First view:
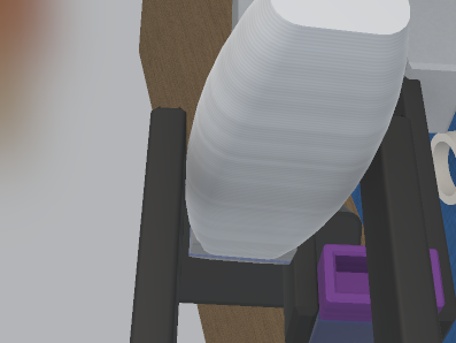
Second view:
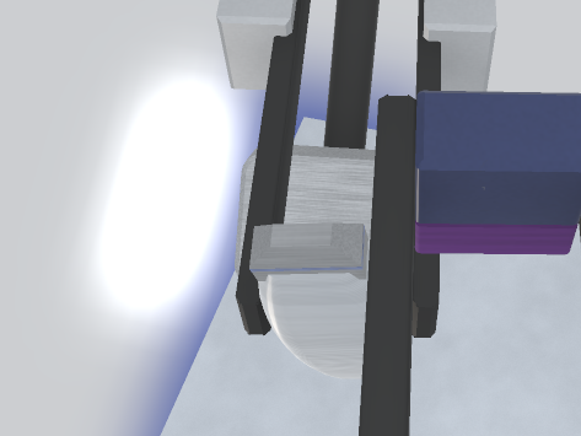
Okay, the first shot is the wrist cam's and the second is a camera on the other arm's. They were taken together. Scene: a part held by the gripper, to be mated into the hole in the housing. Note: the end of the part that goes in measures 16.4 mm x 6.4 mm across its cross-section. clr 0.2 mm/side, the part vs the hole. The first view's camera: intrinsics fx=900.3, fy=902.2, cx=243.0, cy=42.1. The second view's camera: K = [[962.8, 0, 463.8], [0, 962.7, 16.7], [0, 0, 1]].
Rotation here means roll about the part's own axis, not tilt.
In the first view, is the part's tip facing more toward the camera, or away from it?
away
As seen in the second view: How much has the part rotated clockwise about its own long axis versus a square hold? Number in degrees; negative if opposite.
0
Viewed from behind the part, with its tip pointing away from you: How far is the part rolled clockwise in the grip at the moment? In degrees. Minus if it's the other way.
0
